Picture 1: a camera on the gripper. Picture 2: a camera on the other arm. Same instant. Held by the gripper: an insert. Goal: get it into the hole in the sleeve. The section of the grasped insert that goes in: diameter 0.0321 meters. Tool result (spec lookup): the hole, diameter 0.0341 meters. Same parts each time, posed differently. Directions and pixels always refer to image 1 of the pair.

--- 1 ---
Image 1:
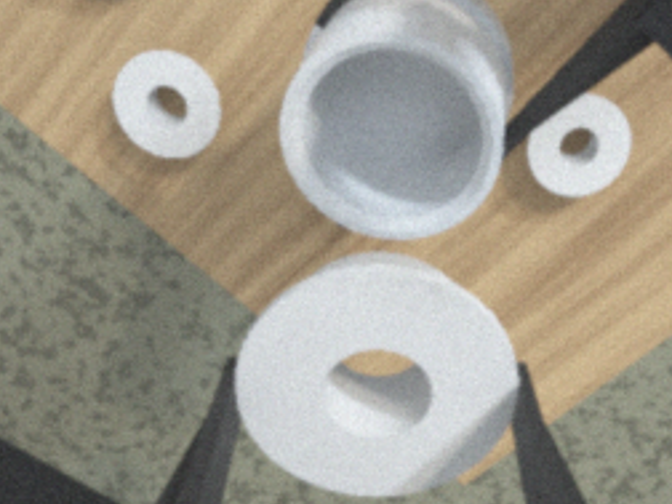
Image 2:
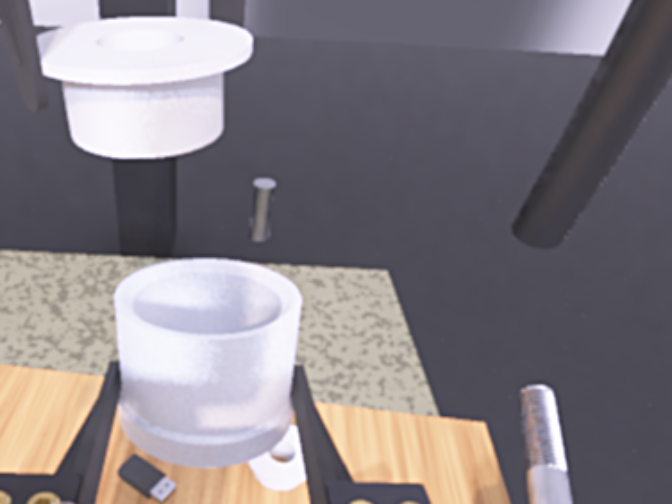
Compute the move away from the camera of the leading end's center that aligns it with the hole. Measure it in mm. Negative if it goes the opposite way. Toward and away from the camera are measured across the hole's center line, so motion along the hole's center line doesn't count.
-18
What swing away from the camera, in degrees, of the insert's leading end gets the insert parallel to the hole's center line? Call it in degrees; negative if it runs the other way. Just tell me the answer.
-9
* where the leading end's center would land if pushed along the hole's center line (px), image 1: (401, 233)

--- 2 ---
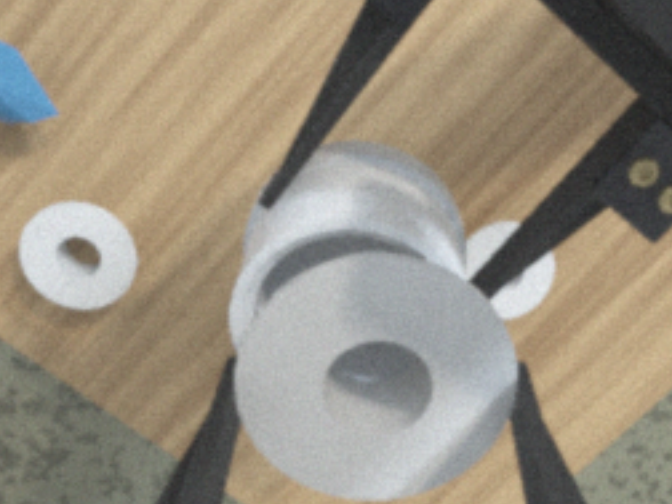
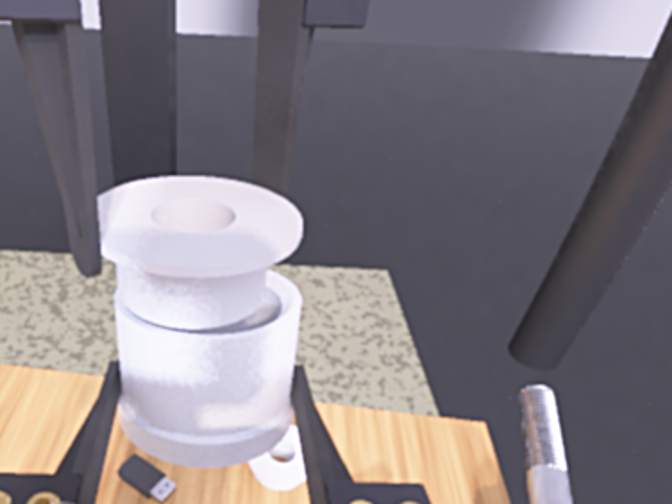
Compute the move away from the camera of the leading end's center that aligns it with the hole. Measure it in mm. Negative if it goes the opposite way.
0
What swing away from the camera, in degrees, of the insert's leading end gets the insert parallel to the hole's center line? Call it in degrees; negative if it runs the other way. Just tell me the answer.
-6
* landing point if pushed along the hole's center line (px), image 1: (374, 330)

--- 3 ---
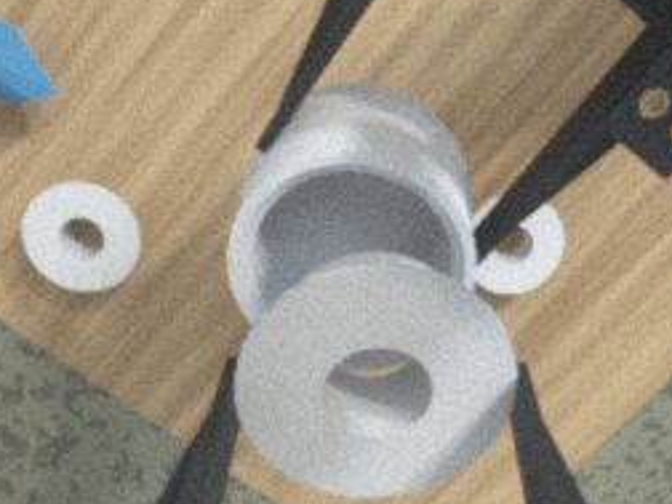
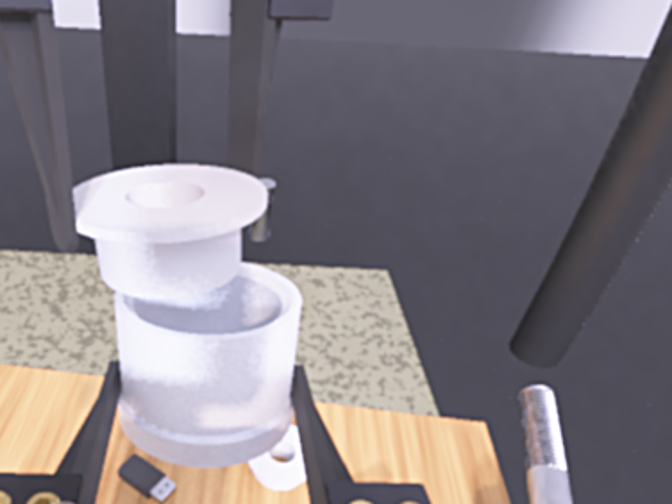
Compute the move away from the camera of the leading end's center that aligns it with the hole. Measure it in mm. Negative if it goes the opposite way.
-10
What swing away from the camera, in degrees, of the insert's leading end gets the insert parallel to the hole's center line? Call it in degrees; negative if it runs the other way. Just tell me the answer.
-1
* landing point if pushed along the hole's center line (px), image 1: (372, 323)
